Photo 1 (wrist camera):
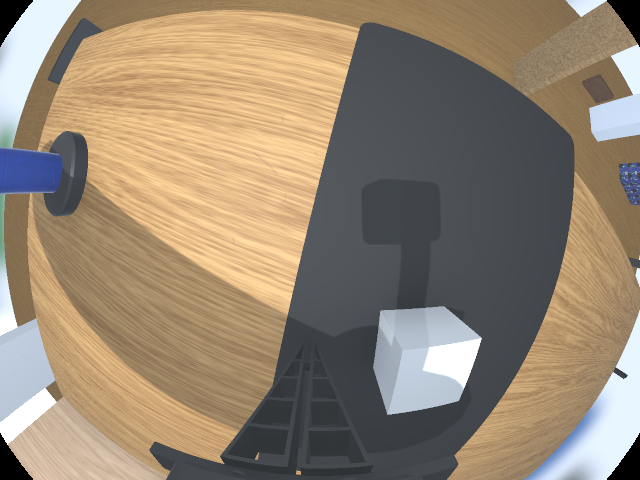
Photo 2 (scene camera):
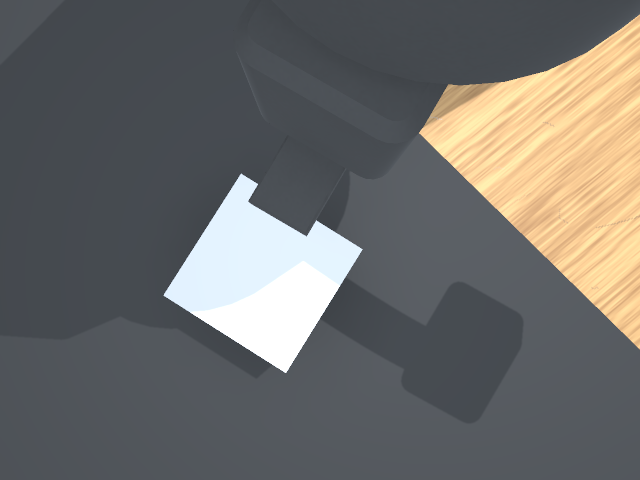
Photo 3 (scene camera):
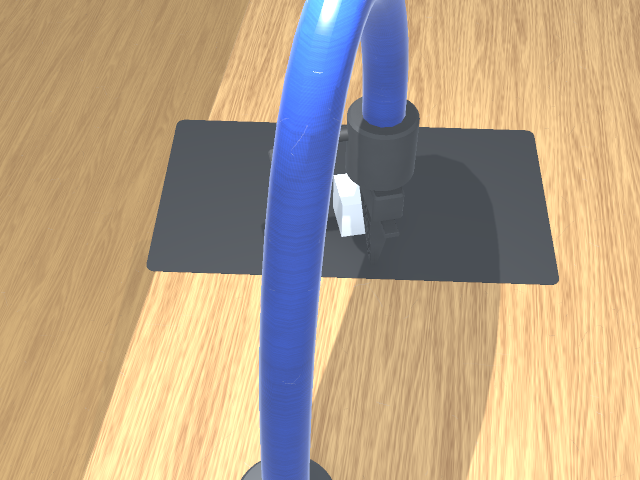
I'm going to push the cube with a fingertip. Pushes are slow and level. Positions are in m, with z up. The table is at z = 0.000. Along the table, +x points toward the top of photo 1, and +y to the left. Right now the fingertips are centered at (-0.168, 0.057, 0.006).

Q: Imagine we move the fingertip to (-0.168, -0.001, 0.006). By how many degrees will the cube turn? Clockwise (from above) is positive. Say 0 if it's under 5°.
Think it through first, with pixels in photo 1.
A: The push goes from (309, 346) to (393, 343).
In photo 1, it goes mostly right.
The center of mass is at (420, 357). Projected to the push's height, it's at (411, 342).
The push's line passes through the center of mass.
Pushing right, through the center of mass, slides it with almost no turn.
Answer: 0
